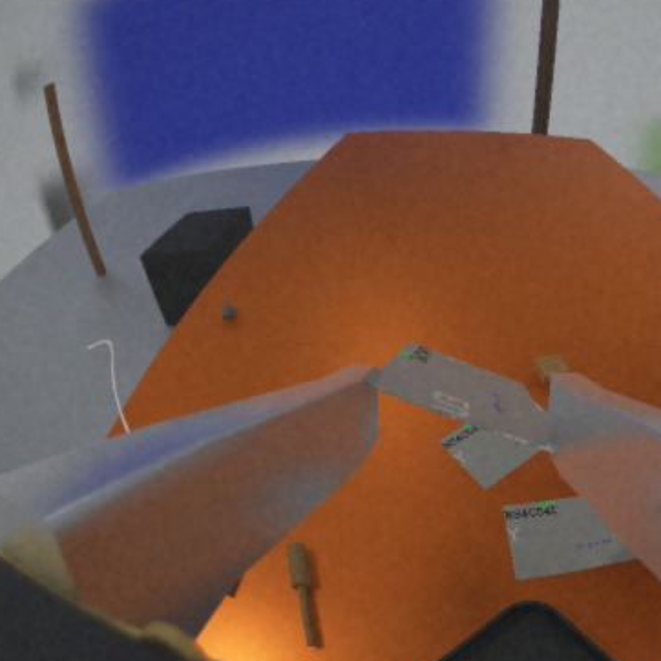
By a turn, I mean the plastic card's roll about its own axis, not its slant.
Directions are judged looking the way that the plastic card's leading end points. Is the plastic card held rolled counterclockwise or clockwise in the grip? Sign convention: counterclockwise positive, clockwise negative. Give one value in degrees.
-18
